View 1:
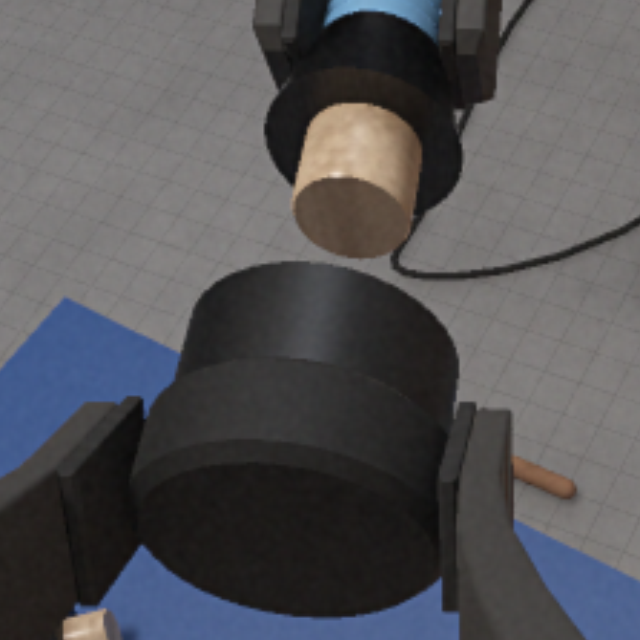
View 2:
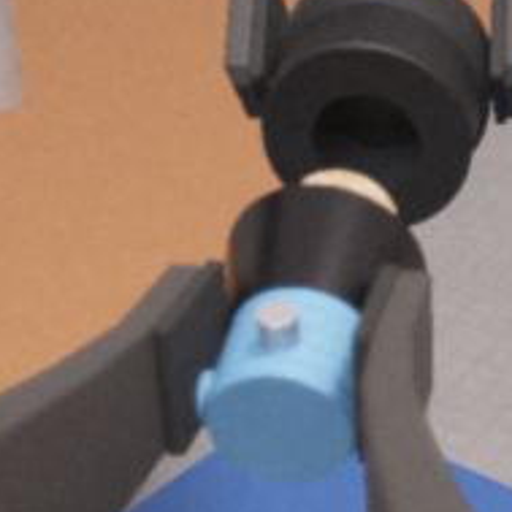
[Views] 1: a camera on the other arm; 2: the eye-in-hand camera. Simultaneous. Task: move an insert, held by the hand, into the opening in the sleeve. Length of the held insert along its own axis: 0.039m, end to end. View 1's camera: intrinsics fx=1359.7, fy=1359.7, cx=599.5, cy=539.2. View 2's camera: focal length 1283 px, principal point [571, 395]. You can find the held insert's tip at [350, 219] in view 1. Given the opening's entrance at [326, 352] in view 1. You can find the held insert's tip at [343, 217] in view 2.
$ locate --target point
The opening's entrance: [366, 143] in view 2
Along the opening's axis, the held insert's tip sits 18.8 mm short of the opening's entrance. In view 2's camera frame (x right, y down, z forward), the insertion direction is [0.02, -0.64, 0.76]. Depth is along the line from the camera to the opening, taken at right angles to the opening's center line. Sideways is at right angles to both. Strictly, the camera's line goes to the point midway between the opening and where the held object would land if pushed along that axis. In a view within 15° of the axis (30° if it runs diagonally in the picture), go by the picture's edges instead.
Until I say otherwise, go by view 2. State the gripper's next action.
It's lined up and straight, so guide it straight in.
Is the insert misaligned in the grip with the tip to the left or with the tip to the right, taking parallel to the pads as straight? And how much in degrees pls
0.0 deg
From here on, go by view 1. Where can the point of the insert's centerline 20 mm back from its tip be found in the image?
[374, 97]
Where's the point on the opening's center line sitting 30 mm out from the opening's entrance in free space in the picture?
[364, 152]
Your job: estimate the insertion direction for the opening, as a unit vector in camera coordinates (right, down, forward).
[-0.04, 0.85, -0.53]
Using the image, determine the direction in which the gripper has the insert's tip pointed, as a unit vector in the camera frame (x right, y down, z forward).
[-0.04, 0.85, -0.53]
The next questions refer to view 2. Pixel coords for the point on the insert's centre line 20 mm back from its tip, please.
[313, 317]
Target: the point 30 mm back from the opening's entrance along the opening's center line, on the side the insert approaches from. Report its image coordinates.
[328, 274]
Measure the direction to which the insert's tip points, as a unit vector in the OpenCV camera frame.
[0.02, -0.64, 0.76]
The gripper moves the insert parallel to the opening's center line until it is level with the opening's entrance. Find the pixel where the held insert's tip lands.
[366, 140]
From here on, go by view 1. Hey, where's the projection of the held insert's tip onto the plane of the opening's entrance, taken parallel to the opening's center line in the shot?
[325, 349]
